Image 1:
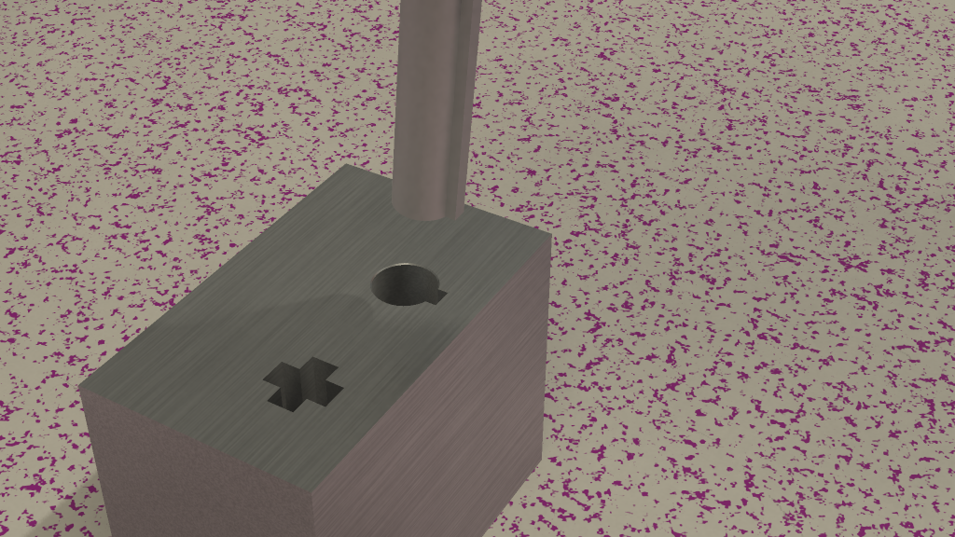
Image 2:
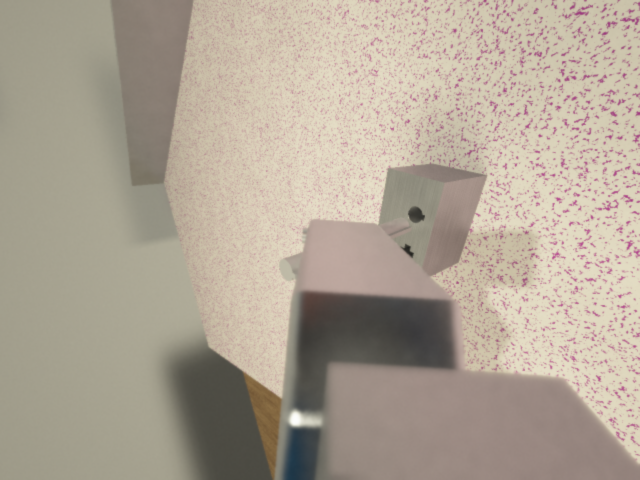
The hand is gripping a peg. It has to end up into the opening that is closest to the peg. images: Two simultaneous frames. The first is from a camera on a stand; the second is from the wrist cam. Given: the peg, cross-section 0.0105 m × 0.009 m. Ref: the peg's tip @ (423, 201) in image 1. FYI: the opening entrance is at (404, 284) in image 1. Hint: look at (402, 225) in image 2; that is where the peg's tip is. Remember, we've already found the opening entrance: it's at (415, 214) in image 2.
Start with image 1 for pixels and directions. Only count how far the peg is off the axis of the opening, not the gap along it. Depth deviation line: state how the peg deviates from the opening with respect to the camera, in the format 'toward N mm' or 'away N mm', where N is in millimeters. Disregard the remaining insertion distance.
toward 4.0 mm

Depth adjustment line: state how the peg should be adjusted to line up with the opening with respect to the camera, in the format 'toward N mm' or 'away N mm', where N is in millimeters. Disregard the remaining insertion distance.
away 4.0 mm

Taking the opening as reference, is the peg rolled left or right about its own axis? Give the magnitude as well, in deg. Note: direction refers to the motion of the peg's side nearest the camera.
0°

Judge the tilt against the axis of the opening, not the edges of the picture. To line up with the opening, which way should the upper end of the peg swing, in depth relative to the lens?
Away from the lens

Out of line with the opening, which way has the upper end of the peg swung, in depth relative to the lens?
Toward the lens

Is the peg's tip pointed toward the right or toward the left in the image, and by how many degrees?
Toward the left, 4°
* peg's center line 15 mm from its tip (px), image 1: (428, 113)
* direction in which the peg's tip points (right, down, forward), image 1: [-0.07, 0.76, 0.64]
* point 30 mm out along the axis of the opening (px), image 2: (381, 223)
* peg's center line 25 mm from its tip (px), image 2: (374, 236)
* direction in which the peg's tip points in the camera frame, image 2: [0.75, -0.25, 0.61]
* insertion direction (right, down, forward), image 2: [0.80, -0.21, 0.56]
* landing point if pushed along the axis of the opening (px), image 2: (421, 219)
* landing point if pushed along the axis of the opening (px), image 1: (425, 300)

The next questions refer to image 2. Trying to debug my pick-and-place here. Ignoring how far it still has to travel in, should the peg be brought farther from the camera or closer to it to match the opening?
Farther

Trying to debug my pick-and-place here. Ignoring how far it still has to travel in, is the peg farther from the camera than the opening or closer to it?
Closer
